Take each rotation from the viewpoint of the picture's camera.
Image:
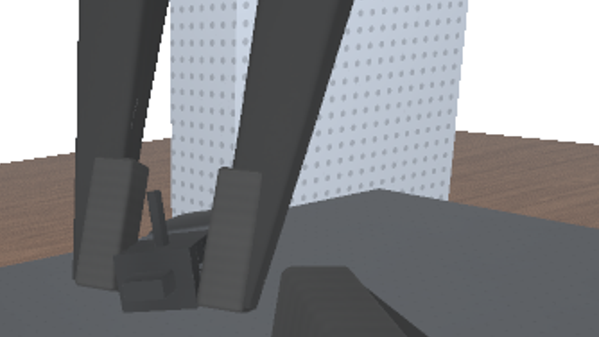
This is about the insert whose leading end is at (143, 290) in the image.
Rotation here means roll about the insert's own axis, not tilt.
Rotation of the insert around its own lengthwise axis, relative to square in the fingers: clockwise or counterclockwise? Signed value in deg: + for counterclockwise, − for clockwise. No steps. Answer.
13
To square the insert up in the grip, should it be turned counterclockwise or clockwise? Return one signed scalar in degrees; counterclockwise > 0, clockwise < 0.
-13
